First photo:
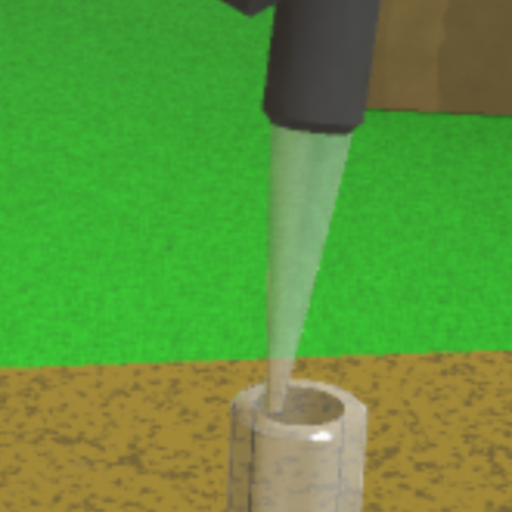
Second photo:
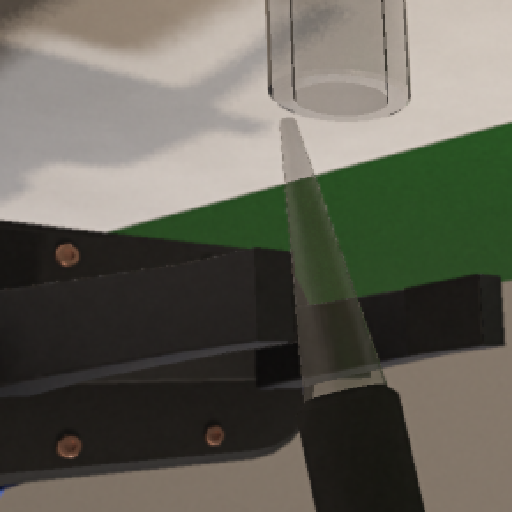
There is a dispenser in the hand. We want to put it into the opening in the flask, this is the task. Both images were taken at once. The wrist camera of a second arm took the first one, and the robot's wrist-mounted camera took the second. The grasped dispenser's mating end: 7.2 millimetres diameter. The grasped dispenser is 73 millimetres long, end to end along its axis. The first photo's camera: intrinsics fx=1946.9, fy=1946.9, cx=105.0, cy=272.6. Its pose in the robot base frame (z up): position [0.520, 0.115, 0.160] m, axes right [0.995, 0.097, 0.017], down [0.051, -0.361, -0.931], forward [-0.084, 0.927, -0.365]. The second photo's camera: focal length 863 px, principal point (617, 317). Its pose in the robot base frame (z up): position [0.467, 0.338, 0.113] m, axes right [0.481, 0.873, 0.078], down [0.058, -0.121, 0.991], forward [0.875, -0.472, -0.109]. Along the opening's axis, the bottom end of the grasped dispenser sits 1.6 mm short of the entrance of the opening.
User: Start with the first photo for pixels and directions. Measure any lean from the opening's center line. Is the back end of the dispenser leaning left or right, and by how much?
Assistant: Right, 4°

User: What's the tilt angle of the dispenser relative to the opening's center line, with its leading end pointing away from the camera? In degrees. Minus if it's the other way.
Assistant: -9

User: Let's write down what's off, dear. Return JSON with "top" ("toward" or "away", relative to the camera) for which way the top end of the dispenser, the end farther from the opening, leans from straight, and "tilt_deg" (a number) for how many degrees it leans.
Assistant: {"top": "away", "tilt_deg": 9}

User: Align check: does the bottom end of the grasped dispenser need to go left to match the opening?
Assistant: no

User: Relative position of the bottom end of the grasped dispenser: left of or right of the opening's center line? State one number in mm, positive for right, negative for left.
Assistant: -2.3

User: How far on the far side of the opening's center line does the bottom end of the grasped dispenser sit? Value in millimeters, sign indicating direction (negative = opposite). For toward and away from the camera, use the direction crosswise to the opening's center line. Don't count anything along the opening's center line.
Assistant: -4.6

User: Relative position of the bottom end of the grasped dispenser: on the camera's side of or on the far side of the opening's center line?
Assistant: camera's side
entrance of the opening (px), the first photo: (299, 405)
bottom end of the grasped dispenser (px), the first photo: (273, 409)
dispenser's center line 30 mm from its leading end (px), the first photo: (317, 80)
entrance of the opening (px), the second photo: (341, 99)
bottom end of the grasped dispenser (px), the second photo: (287, 120)
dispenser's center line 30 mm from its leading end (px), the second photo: (355, 437)
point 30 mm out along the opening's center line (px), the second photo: (356, 424)
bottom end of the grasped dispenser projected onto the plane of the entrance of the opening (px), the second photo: (287, 104)
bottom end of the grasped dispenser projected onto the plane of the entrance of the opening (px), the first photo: (272, 425)
